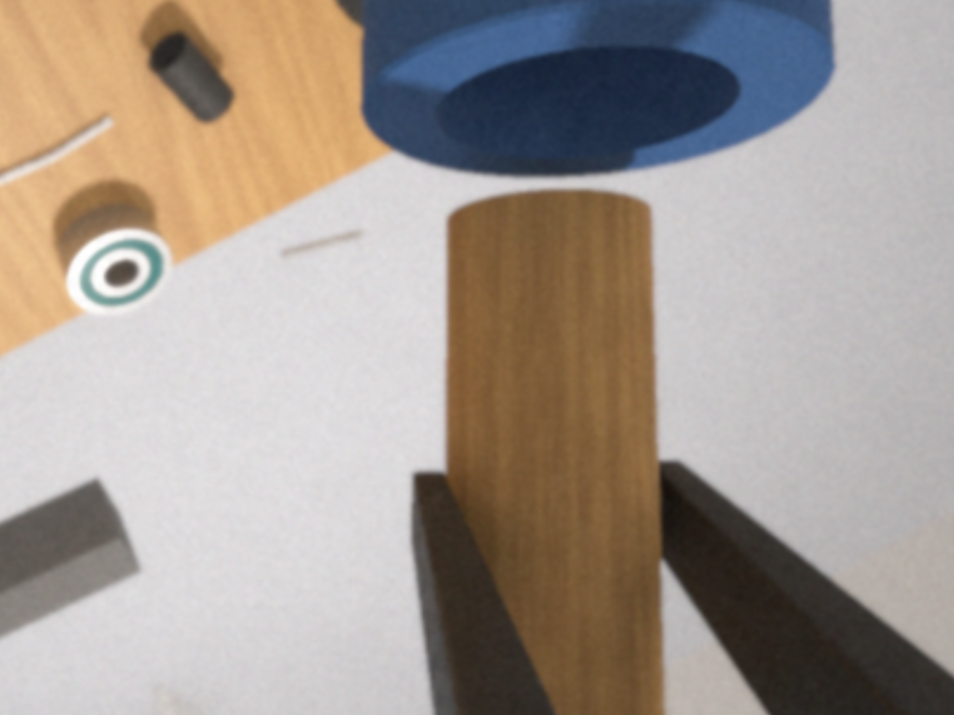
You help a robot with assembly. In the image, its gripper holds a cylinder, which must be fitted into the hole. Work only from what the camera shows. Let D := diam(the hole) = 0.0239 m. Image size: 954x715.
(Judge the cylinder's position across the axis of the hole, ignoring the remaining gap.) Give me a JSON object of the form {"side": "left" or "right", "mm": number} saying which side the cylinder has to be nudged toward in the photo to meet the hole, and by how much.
{"side": "right", "mm": 3.0}
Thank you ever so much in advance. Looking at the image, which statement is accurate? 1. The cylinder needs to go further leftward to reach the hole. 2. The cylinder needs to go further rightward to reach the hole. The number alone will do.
2
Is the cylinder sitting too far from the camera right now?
Yes
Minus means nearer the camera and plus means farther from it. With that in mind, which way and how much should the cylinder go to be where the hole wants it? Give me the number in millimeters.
-14.1 mm
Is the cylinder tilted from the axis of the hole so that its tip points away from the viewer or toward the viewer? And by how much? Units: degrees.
0.0 degrees
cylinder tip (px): (546,218)
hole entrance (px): (580,110)
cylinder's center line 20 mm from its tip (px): (548,423)
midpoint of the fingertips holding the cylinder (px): (538,492)
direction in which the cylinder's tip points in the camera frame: [0.03, -0.99, 0.14]
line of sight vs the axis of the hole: 68.5 degrees
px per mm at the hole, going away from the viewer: 4.5
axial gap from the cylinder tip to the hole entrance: 5.2 mm
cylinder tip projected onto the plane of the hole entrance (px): (545,167)
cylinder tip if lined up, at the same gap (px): (581,170)
